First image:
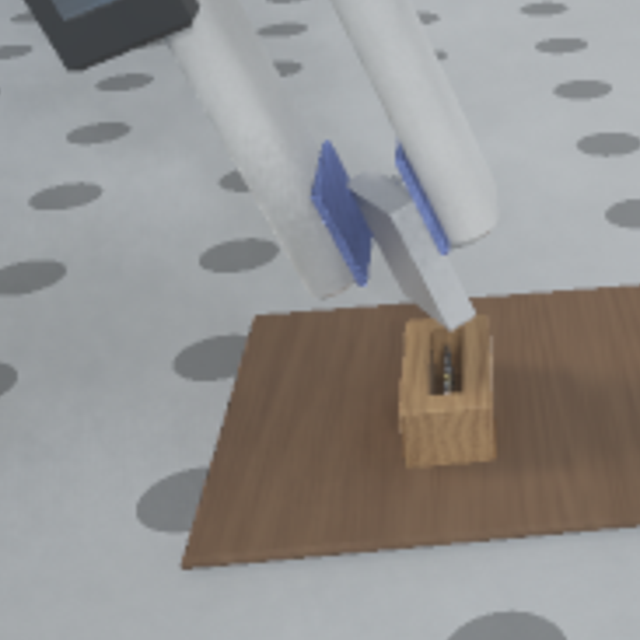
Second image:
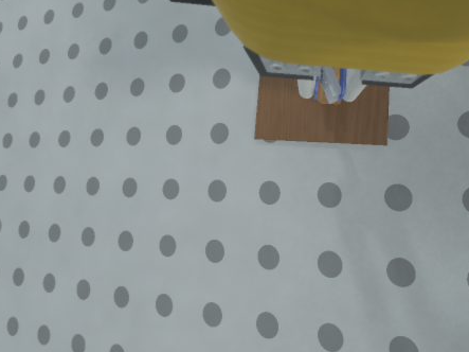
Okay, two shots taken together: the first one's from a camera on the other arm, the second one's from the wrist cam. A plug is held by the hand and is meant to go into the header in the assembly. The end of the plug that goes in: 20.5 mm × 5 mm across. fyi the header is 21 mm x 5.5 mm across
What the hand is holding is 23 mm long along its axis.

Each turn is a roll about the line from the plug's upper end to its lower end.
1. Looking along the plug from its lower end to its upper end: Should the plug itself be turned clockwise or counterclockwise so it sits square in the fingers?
Counterclockwise
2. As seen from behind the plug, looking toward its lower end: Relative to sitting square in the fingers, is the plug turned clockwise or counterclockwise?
Counterclockwise
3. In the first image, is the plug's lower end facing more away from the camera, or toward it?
Away
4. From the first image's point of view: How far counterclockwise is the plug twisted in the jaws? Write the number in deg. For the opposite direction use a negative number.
25
